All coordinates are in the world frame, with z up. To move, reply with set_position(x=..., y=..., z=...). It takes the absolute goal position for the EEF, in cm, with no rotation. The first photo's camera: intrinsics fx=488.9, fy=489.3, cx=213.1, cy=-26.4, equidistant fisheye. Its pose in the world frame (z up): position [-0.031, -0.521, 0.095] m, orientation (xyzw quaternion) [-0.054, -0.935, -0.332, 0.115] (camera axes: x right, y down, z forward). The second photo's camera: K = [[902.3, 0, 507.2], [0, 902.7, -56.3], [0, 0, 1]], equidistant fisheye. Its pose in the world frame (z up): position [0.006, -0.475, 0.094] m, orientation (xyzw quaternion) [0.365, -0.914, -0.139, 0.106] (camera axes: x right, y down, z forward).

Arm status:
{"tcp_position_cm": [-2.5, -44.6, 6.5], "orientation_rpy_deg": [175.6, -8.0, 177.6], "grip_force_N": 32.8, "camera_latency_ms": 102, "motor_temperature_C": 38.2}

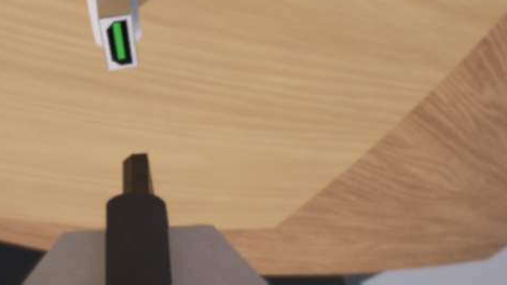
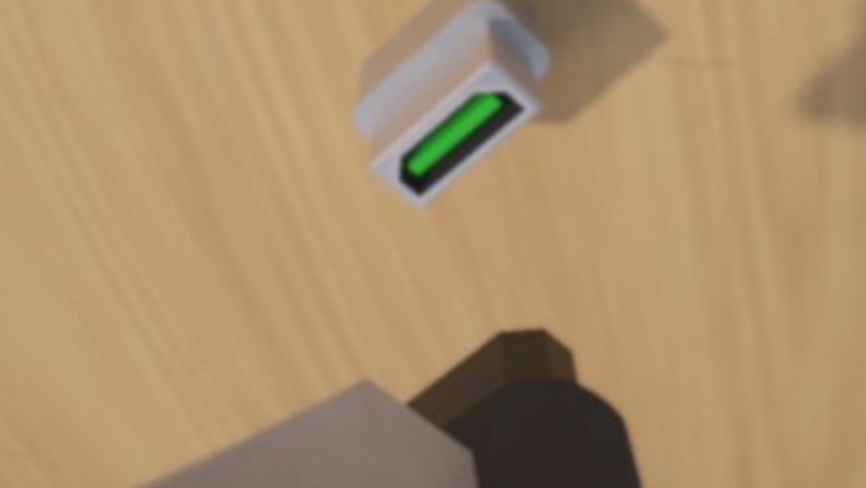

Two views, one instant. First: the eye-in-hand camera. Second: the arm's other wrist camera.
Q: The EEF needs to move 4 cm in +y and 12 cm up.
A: set_position(x=-2.5, y=-40.6, z=18.5)
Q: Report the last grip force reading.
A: 32.8 N
